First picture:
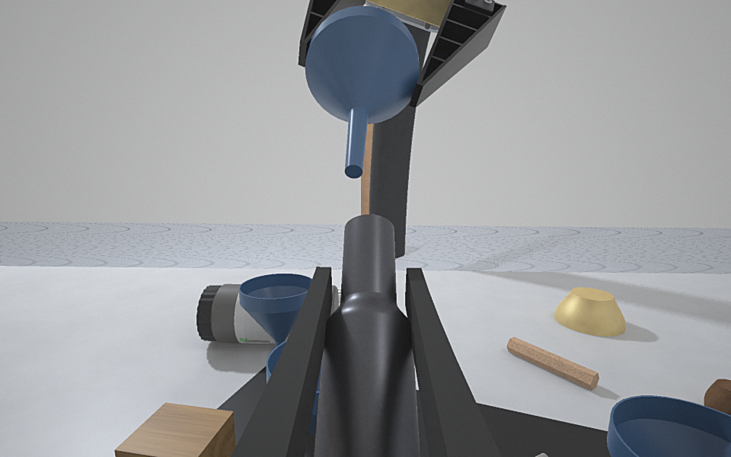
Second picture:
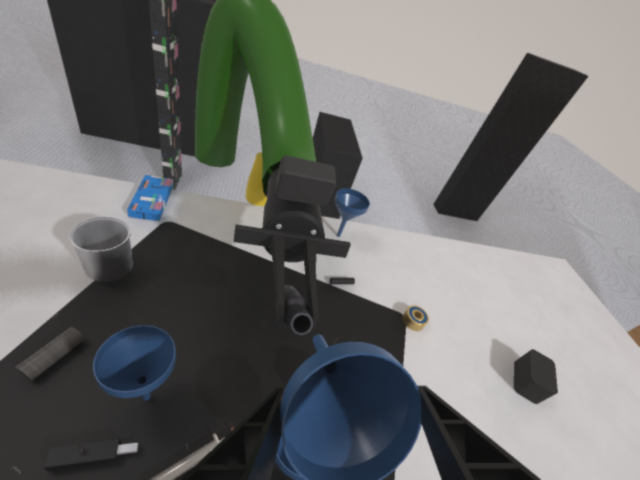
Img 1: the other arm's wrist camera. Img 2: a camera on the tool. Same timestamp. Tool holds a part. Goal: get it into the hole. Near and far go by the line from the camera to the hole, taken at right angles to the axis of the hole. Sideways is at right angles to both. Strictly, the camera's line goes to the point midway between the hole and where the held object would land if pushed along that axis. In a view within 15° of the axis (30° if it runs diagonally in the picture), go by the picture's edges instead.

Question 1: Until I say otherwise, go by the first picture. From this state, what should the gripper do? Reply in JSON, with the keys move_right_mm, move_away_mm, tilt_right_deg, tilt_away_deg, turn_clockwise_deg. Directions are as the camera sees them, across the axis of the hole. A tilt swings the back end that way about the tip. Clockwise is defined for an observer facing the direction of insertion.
{"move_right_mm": 5.7, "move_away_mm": -1.7, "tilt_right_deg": -2, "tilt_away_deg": -4, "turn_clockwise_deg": 0}
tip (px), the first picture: (353, 171)
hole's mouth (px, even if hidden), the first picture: (369, 228)
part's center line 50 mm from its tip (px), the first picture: (360, 95)
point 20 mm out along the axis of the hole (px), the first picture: (369, 182)
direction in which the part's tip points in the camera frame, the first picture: [-0.04, 0.76, -0.65]
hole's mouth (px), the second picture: (302, 324)
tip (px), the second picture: (318, 339)
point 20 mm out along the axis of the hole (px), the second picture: (307, 333)
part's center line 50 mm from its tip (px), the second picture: (337, 383)
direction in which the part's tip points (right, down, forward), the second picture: [-0.20, -0.11, 0.97]
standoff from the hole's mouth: 26 mm
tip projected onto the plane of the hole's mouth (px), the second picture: (309, 327)
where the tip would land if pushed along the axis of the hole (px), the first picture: (351, 231)
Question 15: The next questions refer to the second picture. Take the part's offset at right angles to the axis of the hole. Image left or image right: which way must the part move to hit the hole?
Image left
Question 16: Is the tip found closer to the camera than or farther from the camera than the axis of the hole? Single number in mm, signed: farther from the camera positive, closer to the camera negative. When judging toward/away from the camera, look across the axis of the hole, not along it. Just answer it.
+5
